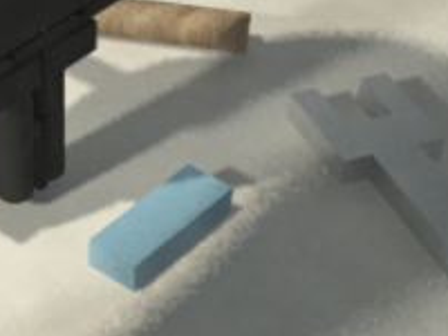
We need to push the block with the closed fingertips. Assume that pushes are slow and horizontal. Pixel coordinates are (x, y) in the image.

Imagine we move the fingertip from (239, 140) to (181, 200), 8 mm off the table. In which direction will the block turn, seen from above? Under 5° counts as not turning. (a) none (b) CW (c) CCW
a
